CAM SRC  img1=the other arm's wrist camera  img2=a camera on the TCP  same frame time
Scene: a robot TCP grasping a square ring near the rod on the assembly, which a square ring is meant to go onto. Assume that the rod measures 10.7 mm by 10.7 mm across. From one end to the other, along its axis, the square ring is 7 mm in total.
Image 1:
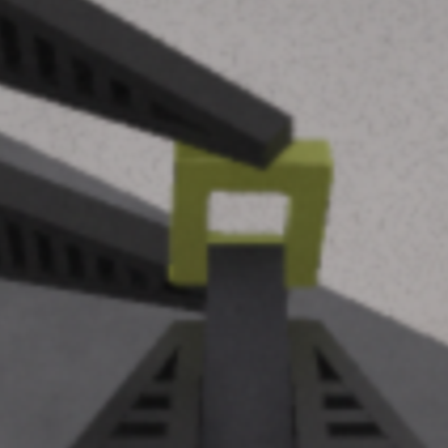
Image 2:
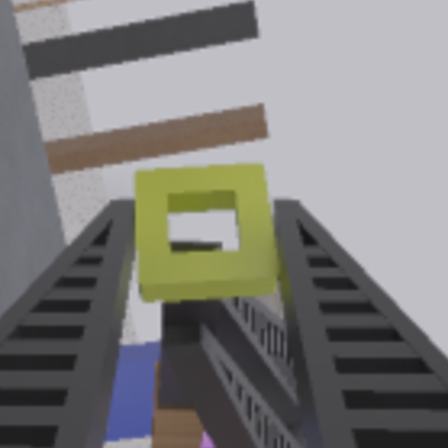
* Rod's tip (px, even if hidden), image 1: (246, 265)
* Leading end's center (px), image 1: (248, 227)
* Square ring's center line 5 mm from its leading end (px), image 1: (247, 207)
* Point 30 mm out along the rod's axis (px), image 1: (245, 139)
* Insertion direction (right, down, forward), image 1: [-0.01, 0.70, -0.71]
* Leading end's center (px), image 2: (203, 240)
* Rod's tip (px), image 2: (193, 262)
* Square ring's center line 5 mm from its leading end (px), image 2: (203, 225)
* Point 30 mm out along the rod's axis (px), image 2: (204, 159)
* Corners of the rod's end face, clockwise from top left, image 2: (170, 241), (216, 243), (217, 283), (169, 281)
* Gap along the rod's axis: 6.7 mm
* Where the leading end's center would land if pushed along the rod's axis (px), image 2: (201, 260)
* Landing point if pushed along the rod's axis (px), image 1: (249, 258)
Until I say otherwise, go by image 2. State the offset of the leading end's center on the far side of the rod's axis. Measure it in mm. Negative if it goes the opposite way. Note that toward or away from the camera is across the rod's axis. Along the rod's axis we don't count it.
0.5
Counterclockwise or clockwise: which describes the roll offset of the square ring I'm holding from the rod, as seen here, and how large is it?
Counterclockwise, 4.1°.
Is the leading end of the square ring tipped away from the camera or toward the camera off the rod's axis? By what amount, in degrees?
Away, 1.7 degrees
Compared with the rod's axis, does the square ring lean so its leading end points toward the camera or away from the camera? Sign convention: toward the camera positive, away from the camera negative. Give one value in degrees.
-1.7
